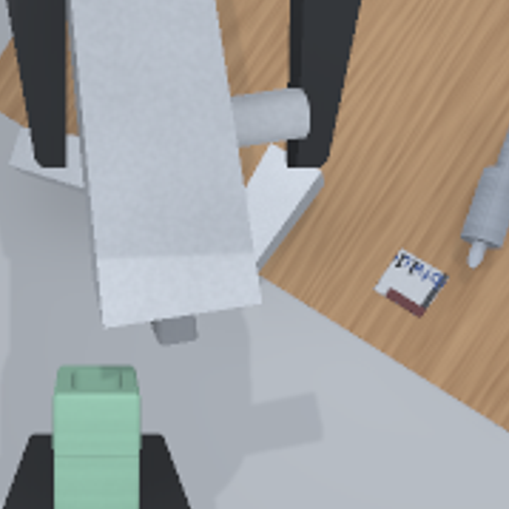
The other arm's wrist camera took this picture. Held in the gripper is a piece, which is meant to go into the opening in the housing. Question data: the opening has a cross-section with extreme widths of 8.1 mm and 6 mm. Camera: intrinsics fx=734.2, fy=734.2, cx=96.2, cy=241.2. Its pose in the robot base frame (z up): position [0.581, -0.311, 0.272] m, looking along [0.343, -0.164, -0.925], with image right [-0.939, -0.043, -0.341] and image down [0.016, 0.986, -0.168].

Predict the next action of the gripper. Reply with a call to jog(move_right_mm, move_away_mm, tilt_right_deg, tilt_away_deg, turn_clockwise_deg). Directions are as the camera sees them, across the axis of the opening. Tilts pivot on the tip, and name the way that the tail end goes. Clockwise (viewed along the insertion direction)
jog(-9.4, -7.9, 8, 8, 3)
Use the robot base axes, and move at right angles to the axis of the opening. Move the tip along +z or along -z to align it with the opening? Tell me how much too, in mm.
10 mm +z
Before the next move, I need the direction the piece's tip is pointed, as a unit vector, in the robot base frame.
[-0.04, 0.90, -0.43]
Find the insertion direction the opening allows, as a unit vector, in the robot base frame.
[0.06, 0.96, -0.27]
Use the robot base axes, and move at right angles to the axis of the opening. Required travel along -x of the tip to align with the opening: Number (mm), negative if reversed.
-7
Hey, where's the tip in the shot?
(174, 333)
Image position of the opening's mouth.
(96, 379)
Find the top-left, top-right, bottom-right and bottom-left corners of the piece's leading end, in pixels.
(151, 327), (188, 321), (199, 340), (159, 347)
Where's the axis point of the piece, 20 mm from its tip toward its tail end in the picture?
(155, 179)
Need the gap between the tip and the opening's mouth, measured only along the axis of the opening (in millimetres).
4
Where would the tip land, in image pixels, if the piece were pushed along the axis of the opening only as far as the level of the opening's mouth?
(173, 361)
